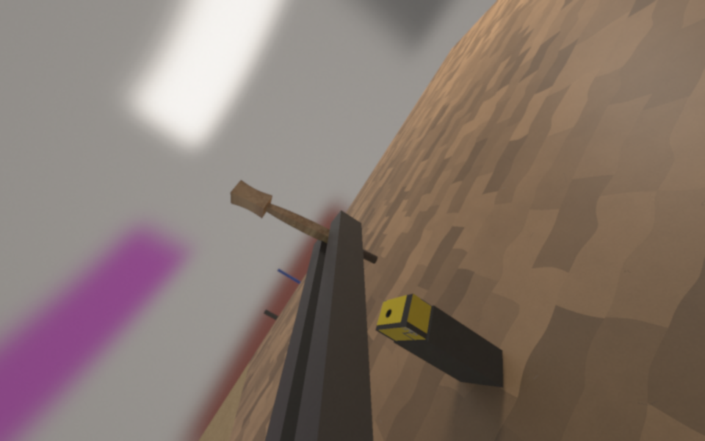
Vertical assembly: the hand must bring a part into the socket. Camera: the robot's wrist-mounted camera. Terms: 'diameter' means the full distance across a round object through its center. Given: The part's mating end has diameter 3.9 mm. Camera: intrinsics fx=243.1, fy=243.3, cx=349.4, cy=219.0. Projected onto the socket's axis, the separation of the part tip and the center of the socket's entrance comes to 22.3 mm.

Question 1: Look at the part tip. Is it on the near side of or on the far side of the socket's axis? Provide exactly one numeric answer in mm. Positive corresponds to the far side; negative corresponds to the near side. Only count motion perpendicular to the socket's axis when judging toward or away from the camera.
-6.7
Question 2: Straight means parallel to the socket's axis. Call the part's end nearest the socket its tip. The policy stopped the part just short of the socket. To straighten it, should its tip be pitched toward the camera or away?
Its tip should be pitched away from the camera.
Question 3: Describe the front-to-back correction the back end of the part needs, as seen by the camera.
Leaning toward the camera
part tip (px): x=375, y=260
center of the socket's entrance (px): x=388, y=313
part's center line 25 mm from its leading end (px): x=325, y=235
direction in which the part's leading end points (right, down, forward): [0.88, 0.45, 0.14]
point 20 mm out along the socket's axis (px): x=355, y=292
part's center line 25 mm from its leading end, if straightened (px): x=329, y=229
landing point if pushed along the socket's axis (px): x=413, y=285
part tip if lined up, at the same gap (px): x=351, y=290
